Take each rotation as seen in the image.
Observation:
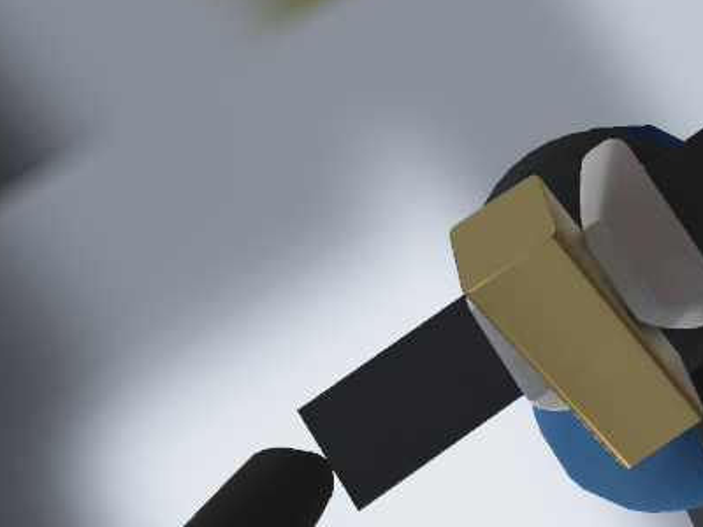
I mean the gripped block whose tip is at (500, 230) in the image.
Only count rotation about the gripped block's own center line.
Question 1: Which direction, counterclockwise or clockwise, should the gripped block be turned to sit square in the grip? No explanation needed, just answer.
Counterclockwise
